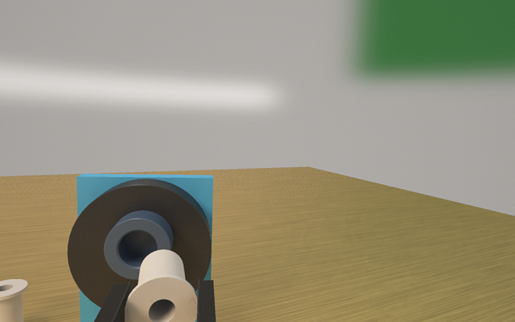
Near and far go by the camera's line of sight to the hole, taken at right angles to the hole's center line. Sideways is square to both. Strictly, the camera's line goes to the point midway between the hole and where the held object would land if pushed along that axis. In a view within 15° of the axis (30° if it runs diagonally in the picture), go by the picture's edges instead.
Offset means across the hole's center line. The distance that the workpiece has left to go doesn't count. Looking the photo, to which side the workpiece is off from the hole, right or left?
Right

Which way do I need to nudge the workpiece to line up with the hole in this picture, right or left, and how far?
Left, 12.5 mm

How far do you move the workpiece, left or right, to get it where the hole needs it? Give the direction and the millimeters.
12.5 mm left

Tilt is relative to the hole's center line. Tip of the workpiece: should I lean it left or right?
Right.
